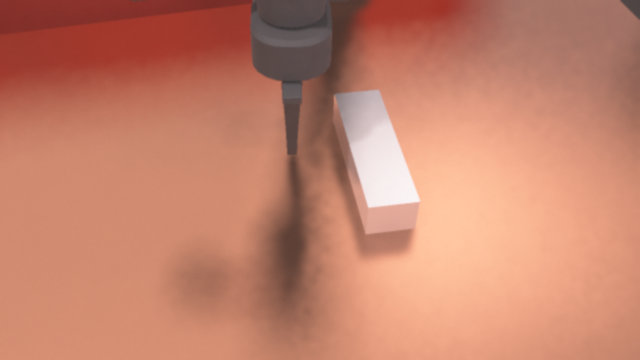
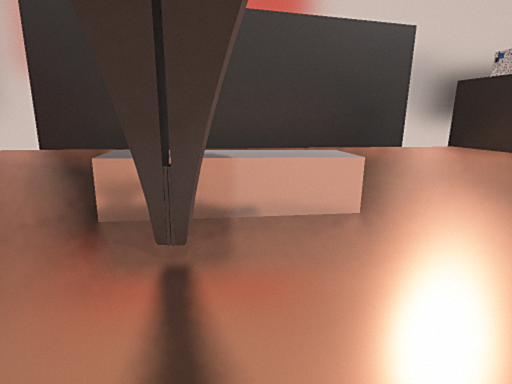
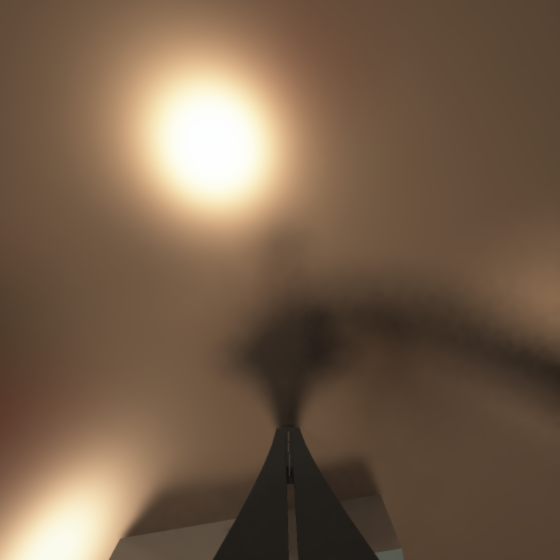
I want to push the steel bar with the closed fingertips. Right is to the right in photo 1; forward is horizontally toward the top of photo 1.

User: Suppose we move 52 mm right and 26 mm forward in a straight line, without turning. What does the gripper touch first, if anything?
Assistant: The steel bar
